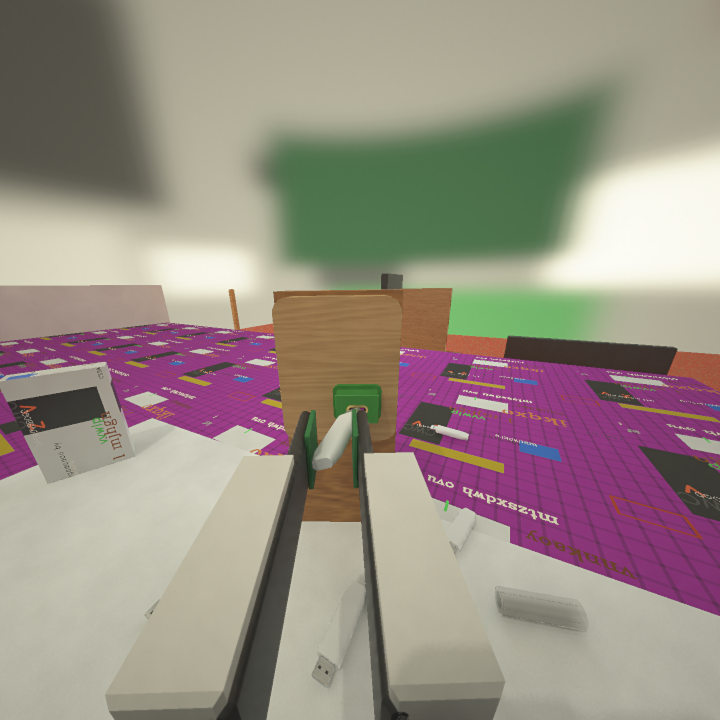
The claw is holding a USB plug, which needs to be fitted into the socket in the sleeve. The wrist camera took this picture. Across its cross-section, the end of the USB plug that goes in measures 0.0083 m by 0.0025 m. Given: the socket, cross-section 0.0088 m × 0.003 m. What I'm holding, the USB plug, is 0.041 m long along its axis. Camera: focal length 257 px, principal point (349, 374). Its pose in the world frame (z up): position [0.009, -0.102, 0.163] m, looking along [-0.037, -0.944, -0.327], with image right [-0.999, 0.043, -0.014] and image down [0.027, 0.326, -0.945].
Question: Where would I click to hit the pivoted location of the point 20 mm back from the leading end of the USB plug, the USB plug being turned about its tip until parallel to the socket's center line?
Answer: (352, 432)
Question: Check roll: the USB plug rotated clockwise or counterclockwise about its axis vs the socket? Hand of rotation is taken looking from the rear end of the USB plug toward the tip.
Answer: Counterclockwise
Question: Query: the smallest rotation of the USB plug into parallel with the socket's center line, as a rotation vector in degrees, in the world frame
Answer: [1, 0, 16]
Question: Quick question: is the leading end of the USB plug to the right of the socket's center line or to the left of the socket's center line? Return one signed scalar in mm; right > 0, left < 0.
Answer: -2.0
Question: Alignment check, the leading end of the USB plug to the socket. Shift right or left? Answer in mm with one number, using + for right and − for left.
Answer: 2.0
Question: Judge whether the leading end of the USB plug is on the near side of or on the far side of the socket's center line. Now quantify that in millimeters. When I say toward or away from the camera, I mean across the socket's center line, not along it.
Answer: 0.0 mm
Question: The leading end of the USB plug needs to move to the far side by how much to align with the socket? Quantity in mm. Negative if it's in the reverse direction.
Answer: 0.0
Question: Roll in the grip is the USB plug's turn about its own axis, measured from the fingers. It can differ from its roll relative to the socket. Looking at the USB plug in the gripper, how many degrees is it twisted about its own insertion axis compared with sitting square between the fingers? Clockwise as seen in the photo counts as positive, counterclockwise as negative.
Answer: -26.7°
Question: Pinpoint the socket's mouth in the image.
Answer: (357, 410)
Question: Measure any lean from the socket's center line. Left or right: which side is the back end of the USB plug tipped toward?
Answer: Left
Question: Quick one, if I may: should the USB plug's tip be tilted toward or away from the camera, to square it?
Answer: Away
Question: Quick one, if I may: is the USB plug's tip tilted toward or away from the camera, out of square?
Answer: Toward
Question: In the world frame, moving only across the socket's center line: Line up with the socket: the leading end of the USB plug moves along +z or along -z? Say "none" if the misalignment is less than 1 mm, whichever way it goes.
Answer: none
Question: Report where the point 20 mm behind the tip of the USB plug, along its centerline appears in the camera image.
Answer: (340, 432)
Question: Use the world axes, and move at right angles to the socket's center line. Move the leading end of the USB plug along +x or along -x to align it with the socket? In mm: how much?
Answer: 2.0 mm -x
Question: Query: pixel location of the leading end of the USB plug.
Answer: (353, 411)
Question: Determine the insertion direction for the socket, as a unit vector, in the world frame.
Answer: [-0.07, -1.00, 0.00]
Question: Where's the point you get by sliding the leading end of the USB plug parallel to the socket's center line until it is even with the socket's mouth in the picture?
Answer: (353, 410)
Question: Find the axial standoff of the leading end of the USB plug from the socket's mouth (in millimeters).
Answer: 1.1
